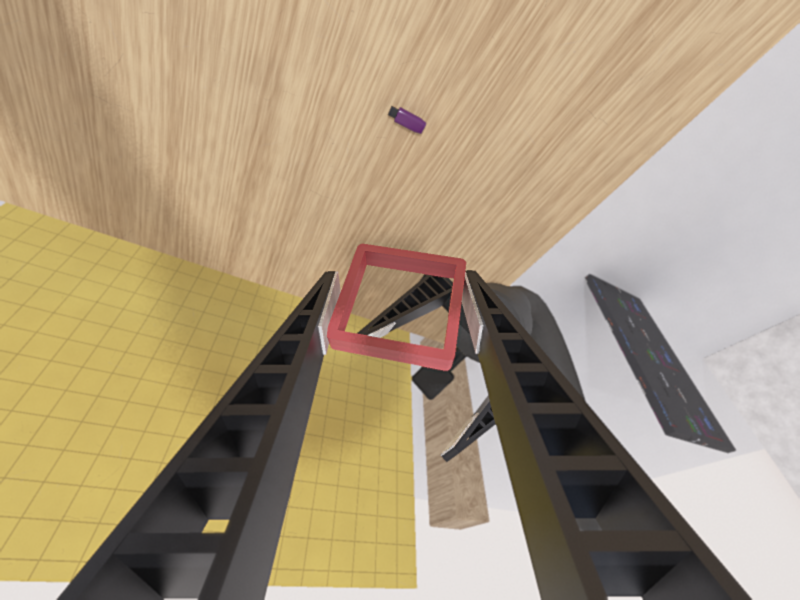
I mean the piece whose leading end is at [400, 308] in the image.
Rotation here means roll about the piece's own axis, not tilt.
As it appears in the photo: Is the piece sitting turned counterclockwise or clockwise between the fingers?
clockwise

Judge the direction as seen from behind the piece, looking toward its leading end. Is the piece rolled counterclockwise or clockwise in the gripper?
clockwise

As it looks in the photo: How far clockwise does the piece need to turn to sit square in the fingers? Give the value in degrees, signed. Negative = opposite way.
-12
